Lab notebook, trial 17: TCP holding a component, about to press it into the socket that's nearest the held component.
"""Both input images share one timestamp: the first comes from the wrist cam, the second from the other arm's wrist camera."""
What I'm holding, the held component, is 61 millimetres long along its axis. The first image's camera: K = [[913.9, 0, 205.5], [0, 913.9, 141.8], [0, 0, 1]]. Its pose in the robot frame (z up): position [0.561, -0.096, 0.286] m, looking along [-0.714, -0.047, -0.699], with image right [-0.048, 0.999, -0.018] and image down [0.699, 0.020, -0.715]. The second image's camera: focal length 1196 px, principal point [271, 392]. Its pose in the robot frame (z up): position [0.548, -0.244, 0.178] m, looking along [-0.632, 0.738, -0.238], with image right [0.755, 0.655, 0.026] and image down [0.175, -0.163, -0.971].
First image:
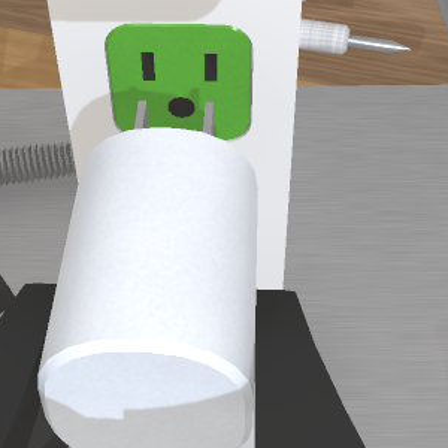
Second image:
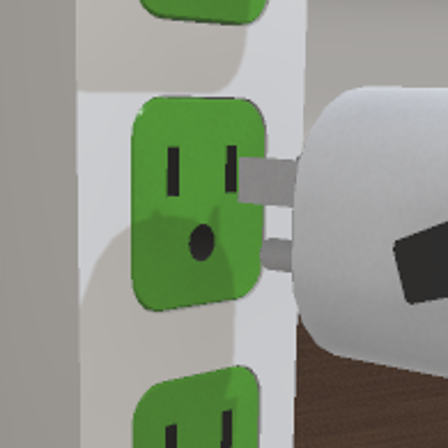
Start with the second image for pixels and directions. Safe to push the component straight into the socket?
Yes. It's lined up and straight, so slide it straight in.
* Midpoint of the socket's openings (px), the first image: [180, 86]
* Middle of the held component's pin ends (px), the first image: [177, 132]
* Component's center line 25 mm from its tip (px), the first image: [166, 229]
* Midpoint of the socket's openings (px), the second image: [202, 204]
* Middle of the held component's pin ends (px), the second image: [268, 213]
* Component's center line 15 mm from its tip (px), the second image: [349, 222]
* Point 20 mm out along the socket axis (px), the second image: [302, 214]
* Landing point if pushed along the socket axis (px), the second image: [204, 206]
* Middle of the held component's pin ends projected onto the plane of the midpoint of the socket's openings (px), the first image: [182, 87]
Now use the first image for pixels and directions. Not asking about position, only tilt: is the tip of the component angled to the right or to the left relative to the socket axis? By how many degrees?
0°
